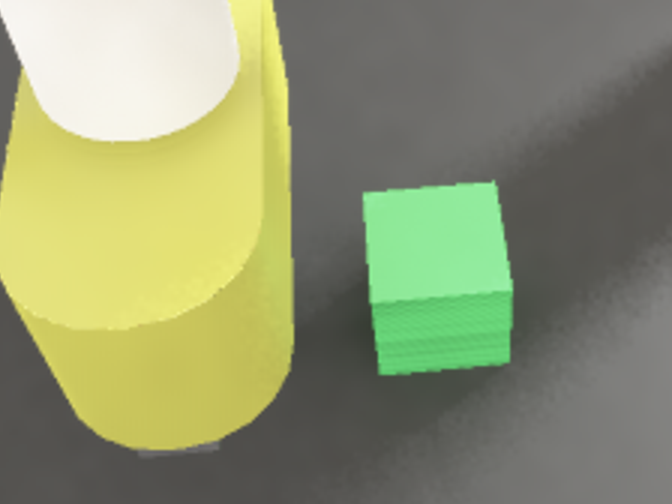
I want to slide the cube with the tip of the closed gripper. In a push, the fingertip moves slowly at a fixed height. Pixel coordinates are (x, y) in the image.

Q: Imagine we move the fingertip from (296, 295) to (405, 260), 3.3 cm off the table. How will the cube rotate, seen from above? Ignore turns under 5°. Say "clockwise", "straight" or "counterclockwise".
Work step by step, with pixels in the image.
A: In the image, it goes mostly right.
The center of mass is at (437, 279). Projected to the push's height, it's at (436, 251).
The push's line passes through the center of mass.
Pushing right, through the center of mass, slides it with almost no turn.
Answer: straight
